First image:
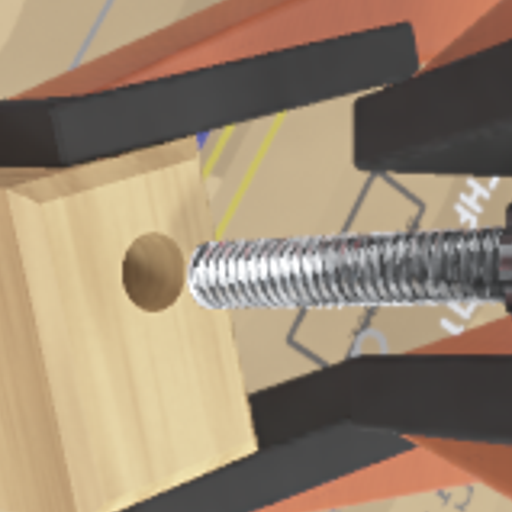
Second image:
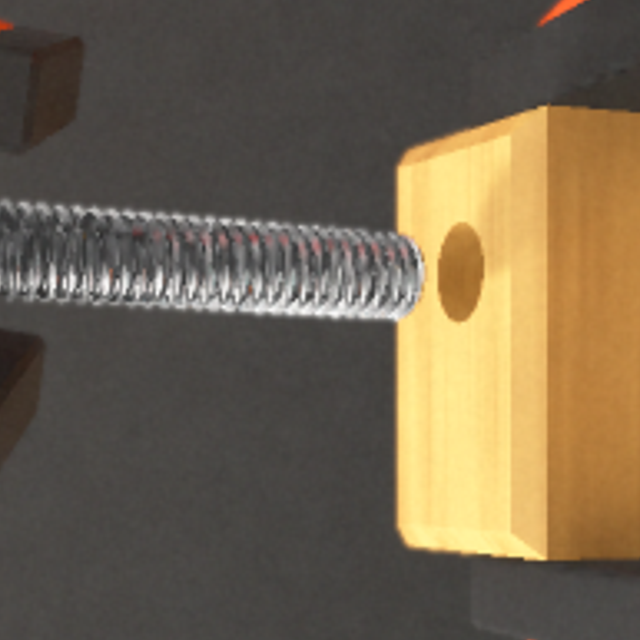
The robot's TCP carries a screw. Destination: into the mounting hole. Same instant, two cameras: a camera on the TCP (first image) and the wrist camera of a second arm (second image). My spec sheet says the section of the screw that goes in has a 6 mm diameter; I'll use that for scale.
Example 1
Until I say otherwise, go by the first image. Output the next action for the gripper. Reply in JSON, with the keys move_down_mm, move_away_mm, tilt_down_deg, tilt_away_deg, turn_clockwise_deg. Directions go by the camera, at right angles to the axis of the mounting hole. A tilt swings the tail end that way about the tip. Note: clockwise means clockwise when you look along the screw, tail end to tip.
{"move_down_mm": -0.1, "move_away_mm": -1.8, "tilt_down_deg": 3, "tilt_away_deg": -8, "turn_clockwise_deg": 0}
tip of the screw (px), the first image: [207, 275]
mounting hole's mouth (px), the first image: [154, 272]
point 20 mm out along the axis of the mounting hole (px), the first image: [306, 276]
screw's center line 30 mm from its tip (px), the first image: [496, 264]
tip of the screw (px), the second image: [403, 276]
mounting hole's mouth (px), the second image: [460, 272]
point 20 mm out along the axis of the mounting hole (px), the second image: [190, 261]
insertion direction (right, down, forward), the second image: [0.91, 0.00, 0.41]
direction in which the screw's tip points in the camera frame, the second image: [0.84, 0.01, 0.54]
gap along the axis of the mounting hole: 5.3 mm
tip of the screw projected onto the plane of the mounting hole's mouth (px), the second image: [471, 279]
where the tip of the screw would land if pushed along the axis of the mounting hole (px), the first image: [170, 274]
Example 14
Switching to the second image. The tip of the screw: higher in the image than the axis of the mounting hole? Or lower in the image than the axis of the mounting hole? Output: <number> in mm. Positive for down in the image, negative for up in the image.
0.5
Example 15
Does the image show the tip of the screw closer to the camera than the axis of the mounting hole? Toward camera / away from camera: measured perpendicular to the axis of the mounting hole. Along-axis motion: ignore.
yes
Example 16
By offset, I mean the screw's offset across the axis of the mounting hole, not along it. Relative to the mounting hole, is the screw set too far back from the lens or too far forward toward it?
Too far forward toward the lens, 1.8 mm.
